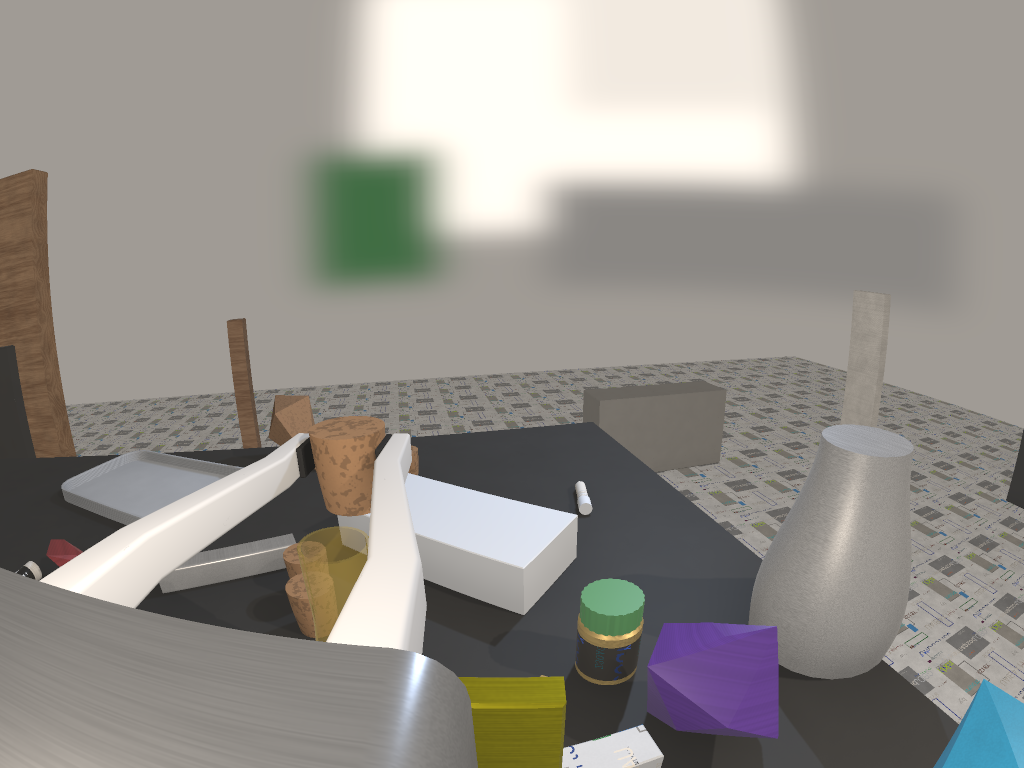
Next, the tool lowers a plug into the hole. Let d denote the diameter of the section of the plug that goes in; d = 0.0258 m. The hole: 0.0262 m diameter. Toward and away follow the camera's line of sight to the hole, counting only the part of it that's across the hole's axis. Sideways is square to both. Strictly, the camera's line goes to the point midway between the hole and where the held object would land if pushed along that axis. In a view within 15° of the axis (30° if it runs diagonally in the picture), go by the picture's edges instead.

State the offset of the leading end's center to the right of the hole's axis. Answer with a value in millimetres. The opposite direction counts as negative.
11.2
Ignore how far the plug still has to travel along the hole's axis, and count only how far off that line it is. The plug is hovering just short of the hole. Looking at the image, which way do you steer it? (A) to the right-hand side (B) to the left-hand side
B
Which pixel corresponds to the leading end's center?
(356, 502)
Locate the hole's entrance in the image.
(333, 544)
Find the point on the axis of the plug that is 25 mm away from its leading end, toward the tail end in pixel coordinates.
(347, 438)
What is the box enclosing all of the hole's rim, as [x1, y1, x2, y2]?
[300, 528, 366, 561]
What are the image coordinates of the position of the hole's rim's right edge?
(366, 539)
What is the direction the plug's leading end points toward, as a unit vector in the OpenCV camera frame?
[0.02, 0.97, 0.23]
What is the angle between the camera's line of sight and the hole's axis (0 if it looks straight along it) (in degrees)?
61 deg
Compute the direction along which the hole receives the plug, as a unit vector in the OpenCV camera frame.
[0.02, 0.97, 0.23]
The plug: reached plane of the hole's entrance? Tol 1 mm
no
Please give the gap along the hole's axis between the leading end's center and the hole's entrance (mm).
18.2 mm
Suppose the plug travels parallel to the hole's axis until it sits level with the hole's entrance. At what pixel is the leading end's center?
(362, 544)
